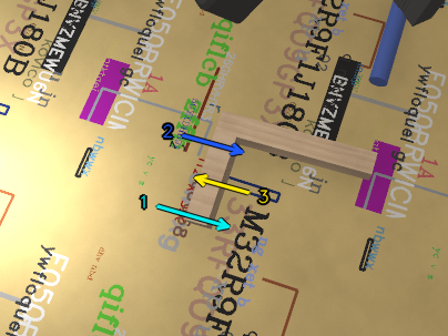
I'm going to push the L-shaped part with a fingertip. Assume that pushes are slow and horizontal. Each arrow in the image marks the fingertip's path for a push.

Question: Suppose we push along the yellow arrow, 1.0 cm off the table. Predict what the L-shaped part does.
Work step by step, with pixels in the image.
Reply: The push goes from [248, 192] to [196, 177].
In the image, it goes mostly left.
The center of mass is at [266, 158].
The push's line passes below the center of mass.
Pushing left, below the center of mass, turns it clockwise.
Answer: It slides, and turns clockwise by about 15° (seen from above).
